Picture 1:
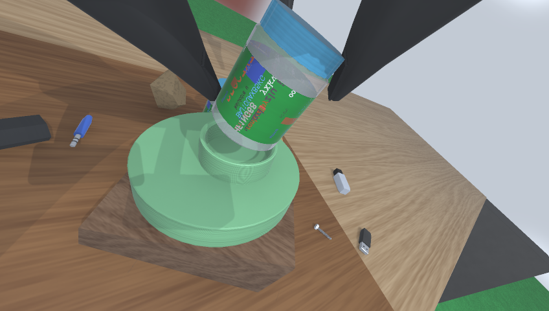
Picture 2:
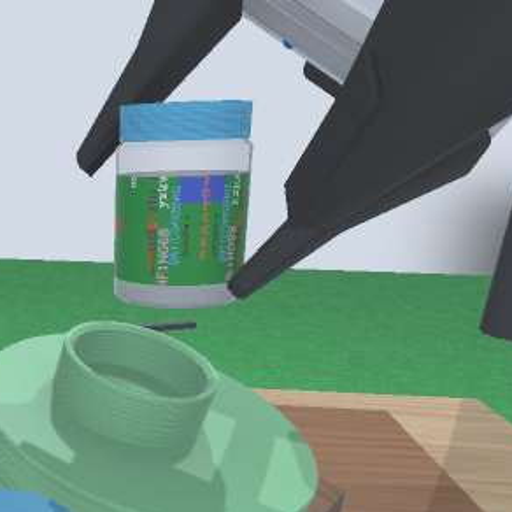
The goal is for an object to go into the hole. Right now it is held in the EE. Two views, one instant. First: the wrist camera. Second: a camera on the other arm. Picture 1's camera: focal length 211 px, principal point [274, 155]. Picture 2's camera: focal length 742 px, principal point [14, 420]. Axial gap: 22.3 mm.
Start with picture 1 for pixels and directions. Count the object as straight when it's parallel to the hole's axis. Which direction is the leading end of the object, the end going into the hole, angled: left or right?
left
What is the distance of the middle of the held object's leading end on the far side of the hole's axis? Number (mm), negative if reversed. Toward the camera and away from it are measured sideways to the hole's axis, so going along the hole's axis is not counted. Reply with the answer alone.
-15.6
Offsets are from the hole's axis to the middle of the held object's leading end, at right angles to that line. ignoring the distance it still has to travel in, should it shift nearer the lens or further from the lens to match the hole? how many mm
further from the lens, 15.6 mm
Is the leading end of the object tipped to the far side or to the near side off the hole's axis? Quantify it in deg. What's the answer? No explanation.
0°
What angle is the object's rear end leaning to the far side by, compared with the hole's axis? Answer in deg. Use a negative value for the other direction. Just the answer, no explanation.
0
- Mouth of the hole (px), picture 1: [240, 138]
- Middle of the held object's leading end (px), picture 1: [244, 125]
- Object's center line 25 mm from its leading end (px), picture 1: [264, 96]
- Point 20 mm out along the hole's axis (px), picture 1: [245, 116]
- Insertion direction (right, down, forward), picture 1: [-0.28, 0.74, 0.61]
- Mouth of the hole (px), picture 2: [142, 357]
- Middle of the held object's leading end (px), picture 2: [176, 296]
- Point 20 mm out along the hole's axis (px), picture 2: [158, 310]
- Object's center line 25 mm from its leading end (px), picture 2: [179, 230]
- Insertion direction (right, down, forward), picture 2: [-0.21, 0.83, 0.52]
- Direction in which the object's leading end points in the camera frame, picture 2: [0.03, 0.94, 0.35]
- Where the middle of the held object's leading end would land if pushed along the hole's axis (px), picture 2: [158, 346]
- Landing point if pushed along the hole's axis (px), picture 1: [239, 150]
